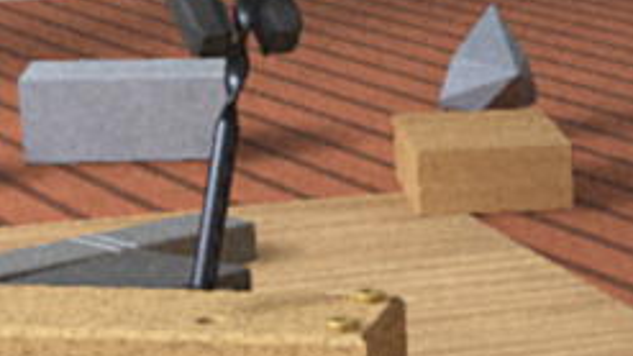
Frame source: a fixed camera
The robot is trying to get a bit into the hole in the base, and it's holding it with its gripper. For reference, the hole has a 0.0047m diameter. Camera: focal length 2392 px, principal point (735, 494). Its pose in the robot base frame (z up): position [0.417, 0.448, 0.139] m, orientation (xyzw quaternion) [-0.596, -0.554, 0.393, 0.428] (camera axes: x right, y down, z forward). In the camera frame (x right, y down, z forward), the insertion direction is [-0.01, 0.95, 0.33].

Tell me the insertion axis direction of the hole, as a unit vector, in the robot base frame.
[0.00, 0.00, -1.00]

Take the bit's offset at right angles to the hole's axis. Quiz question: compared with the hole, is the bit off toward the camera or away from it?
Away from it

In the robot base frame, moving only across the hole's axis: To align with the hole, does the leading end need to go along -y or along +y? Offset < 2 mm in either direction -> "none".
none

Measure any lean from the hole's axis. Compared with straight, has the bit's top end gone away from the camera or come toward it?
Away

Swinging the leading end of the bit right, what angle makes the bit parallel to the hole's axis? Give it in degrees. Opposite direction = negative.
12

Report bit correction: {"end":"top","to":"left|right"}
{"end":"top","to":"left"}

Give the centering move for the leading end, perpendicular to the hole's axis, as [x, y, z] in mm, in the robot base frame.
[3.5, 1.5, 0.0]

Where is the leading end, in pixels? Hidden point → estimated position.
(202, 290)

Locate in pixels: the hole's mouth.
(210, 320)

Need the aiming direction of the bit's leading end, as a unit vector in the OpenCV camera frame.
[-0.15, 0.99, -0.02]

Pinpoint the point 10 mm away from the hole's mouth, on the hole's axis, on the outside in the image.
(206, 264)

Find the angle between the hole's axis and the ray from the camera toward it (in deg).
75

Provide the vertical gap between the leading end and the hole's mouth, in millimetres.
5

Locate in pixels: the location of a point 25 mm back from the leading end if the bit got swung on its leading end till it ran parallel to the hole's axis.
(193, 150)

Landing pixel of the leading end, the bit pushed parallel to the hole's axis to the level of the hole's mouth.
(204, 315)
